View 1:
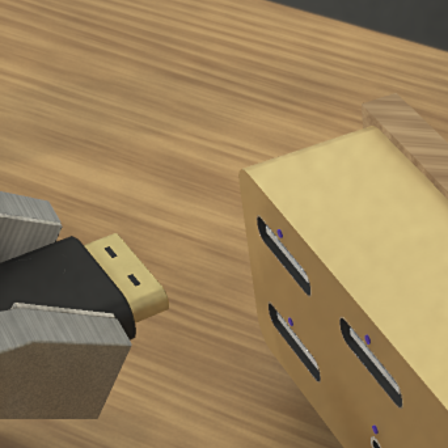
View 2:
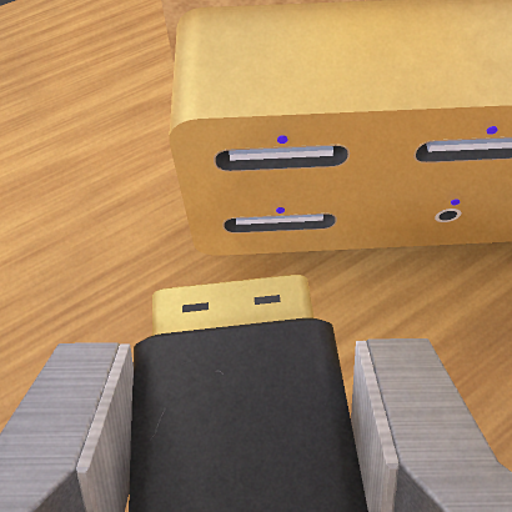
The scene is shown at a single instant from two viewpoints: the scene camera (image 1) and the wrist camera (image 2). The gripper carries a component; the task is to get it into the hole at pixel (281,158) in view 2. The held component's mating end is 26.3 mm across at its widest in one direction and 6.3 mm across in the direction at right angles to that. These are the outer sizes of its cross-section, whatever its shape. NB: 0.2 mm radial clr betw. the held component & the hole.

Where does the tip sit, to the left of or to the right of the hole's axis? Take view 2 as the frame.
Left
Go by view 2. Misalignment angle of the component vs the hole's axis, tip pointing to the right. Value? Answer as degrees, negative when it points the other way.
-4
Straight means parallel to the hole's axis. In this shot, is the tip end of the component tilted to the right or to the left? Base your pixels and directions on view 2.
It's tilted to the left.
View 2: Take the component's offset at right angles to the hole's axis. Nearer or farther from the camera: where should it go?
farther
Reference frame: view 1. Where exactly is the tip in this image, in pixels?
[142, 270]
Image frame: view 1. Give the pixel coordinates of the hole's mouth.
[283, 255]
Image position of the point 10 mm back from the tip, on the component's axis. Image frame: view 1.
[98, 288]
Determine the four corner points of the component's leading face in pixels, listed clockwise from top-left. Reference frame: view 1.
[113, 228], [167, 291], [171, 313], [118, 250]
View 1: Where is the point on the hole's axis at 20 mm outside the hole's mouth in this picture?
[197, 286]
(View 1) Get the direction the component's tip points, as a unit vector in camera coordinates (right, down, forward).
[0.78, -0.36, 0.51]
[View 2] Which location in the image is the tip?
[230, 288]
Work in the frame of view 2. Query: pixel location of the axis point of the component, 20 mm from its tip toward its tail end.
[240, 413]
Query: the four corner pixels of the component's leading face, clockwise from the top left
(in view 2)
[149, 289], [308, 272], [306, 287], [156, 303]
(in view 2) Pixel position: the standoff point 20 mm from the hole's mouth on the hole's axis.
[289, 245]
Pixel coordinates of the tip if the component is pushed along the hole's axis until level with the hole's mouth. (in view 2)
[229, 158]
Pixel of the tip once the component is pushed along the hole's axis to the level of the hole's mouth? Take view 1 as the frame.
[262, 227]
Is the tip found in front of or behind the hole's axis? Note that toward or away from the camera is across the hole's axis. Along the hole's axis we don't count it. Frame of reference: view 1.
Behind
